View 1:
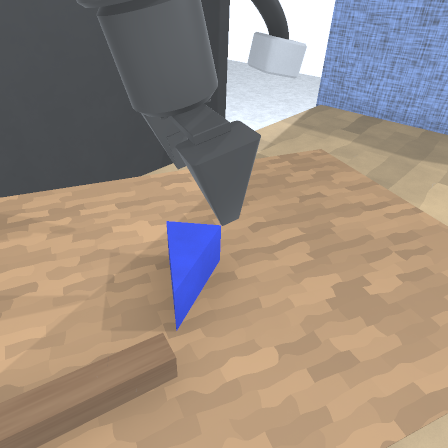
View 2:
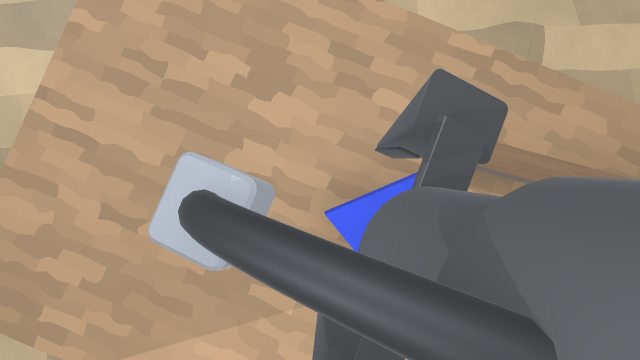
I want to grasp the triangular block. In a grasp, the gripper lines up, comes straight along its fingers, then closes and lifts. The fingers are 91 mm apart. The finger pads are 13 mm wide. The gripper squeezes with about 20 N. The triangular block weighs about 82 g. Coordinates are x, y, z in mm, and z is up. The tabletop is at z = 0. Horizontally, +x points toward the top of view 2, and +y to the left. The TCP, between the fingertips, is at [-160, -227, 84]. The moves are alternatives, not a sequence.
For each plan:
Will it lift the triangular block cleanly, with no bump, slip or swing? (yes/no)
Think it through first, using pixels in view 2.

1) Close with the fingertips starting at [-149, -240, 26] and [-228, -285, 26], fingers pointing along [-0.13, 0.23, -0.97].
Open fingertips: [366, 201] and [424, 303]
Their height above the table: 26 mm
Way in: a finger hits the triangular block at [380, 193].
Answer: no

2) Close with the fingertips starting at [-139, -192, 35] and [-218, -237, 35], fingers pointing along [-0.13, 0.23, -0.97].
Open fingertips: [304, 188] and [363, 294]
Their height above the table: 35 mm
Way in: clear.
The fingers overlap it by 8 mm from their tips.
They meet a corner or a slope.
That's too steep for friction to hold.
Answer: no

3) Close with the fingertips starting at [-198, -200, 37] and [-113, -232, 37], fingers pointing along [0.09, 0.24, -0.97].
Open fingertips: [314, 268] and [358, 154]
Their height above the table: 37 mm
Way in: clear.
The fingers overlap it by 6 mm from their tips.
They meet a corner or a slope.
That's too steep for friction to hold.
Answer: no

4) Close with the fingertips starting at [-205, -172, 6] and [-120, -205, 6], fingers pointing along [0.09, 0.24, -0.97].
Open fingertips: [282, 268] and [321, 167]
Their height above the table: 6 mm
Way in: clear.
The fingers overlap it by 39 mm from their tips.
They meet a corner or a slope.
That's too steep for friction to hold.
Answer: no

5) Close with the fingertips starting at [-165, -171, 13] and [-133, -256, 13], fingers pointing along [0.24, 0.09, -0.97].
Open fingertips: [279, 221] and [383, 181]
Their height above the table: 13 mm
Way in: a finger hits the triangular block at [398, 197].
Answer: no
